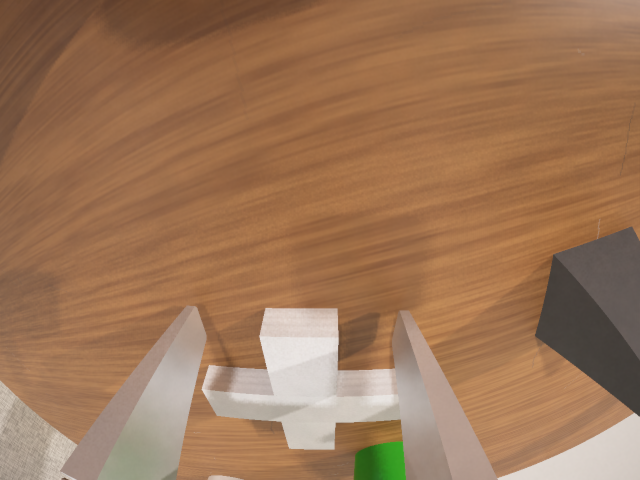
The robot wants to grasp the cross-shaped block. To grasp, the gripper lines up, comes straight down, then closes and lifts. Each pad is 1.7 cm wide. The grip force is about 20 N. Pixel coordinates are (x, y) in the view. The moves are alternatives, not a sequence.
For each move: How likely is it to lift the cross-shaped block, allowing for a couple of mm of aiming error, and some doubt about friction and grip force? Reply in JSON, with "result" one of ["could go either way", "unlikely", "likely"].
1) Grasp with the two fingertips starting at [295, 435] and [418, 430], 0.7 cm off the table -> {"result": "unlikely"}
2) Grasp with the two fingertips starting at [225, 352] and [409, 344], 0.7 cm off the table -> {"result": "likely"}
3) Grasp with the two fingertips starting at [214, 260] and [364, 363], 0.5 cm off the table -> {"result": "unlikely"}
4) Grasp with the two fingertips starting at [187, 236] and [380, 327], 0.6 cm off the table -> {"result": "unlikely"}
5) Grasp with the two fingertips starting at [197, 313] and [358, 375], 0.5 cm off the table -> {"result": "unlikely"}
